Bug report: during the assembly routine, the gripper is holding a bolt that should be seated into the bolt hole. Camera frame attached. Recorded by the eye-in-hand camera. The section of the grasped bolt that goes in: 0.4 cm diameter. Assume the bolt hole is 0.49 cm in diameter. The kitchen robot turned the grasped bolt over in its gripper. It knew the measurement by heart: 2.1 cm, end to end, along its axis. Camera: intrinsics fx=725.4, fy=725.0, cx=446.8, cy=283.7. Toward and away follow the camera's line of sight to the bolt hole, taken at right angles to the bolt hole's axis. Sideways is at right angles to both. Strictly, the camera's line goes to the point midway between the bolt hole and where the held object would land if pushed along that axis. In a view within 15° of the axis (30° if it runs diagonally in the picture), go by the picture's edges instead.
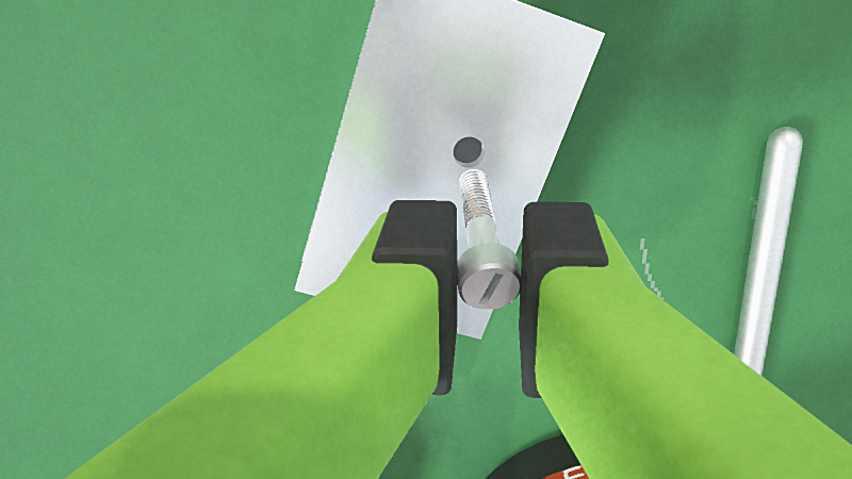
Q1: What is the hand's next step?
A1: Tilt the bolt's back end 8 deg right and 18 deg to the near side, pivoting on its tip. Shift the bolt 1.0 mm right. Then slide it straight in.

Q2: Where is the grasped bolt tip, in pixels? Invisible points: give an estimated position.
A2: (473, 180)

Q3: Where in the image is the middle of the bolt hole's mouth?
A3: (468, 152)

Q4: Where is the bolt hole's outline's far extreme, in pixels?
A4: (474, 166)

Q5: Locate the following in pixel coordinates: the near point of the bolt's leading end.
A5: (467, 169)

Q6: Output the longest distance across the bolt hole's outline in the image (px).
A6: 32 px

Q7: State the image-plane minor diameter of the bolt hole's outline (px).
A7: 30 px

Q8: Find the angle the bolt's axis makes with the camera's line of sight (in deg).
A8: 37 deg

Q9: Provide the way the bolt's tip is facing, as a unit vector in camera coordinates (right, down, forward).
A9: [-0.07, -0.70, 0.71]

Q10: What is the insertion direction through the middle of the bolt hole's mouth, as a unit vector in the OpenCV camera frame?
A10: [-0.09, -0.42, 0.91]

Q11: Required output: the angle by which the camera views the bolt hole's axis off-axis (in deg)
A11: 16 deg

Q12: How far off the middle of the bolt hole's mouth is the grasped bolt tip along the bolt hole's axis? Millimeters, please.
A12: 12.7 mm

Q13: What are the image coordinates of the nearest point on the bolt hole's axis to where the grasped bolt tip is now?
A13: (479, 175)

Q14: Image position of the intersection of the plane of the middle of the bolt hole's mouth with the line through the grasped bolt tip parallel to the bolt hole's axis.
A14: (463, 156)
